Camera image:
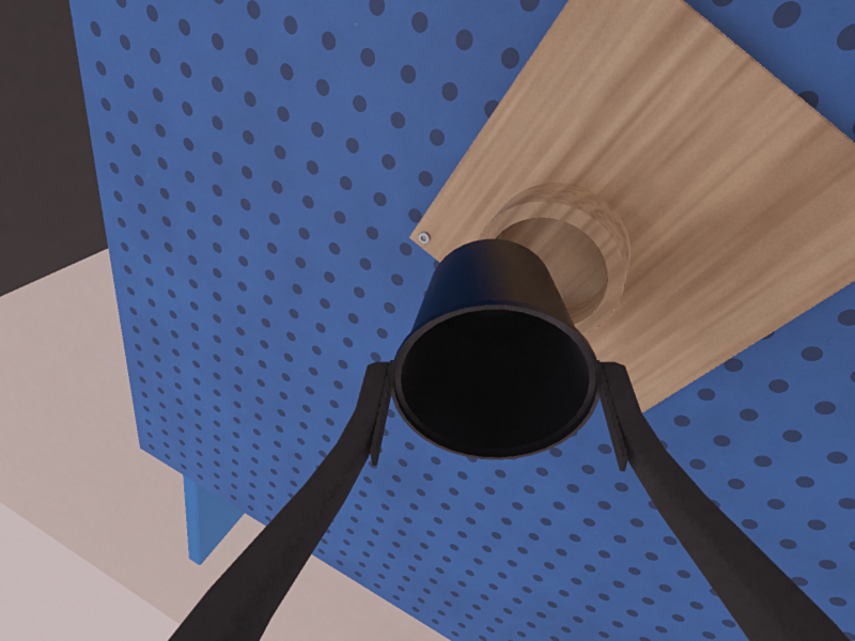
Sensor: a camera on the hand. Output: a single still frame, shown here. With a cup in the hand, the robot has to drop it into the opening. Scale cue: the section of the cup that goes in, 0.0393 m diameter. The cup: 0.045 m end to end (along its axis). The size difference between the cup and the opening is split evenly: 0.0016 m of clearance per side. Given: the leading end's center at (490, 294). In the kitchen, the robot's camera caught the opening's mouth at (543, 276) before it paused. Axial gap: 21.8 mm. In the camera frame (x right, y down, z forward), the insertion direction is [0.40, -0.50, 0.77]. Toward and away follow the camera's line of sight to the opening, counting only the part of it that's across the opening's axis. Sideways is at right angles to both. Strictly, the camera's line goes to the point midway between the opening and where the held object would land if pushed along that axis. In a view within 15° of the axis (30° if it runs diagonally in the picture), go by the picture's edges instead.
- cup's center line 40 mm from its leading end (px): (492, 378)
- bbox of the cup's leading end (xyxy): [429, 238, 552, 342]
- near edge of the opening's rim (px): (574, 226)
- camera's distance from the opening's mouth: 18.2 cm
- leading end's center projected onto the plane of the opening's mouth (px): (509, 265)
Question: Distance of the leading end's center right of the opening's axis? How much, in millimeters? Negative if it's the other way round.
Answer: -12
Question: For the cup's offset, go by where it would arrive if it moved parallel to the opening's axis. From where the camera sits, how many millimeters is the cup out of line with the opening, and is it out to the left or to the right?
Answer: 12 mm, to the left
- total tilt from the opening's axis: 19°
